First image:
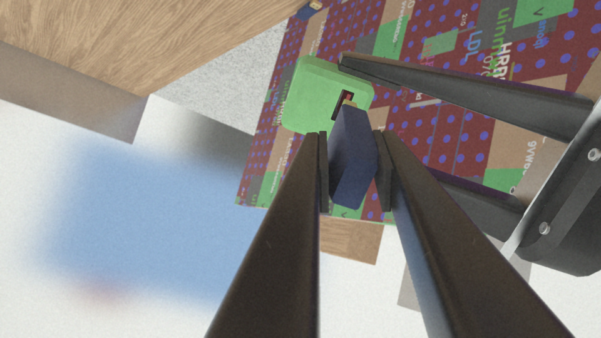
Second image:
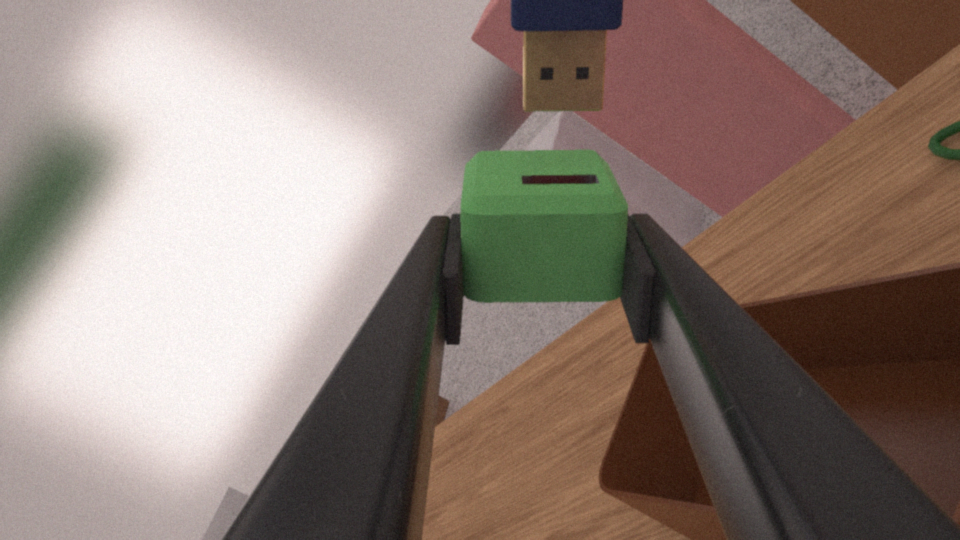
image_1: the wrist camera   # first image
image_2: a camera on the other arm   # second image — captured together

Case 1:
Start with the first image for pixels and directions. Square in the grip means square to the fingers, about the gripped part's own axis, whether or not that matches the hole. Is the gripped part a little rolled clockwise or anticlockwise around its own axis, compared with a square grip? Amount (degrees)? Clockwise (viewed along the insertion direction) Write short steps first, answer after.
Across its leading end, its midline runs from [337, 114] to [350, 118]
Square in the fingers, that would run from [337, 116] to [350, 116]
So it's rolled about 21° clockwise
So: 21° clockwise
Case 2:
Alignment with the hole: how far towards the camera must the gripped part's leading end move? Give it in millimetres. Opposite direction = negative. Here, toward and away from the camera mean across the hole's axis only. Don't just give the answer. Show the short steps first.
The first image: leading end at [344, 116], hole at [342, 106]
The second image: leading end at [562, 108], hole at [559, 179]
Let g be the gap along the axis, d the offset away from the first image's camera, and s the offset to the right in the first image
s ≈ 0.0 mm
In the first image it looks 3.5 mm out along the axis: 0.31 g + 0.95 d = 3.5
In the second image it looks 10.9 mm out along the axis: 0.95 g - 0.18 d - 0.25 s = 10.9
Solving: g = 11.5 mm, d = -0.1 mm
So: -0.1
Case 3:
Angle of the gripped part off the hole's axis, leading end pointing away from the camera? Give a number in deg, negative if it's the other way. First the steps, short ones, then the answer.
If it were straight, the gripped part would be seen about 19° from end-on
It's seen about 19° from end-on
Its back end leans 19 - 19 = 0°
So: 0
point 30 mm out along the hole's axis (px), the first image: [347, 137]
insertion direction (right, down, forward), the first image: [0.03, -0.42, 0.91]
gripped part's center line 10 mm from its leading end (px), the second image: [564, 41]
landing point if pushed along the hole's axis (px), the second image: [560, 179]
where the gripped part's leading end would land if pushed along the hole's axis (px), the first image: [342, 106]
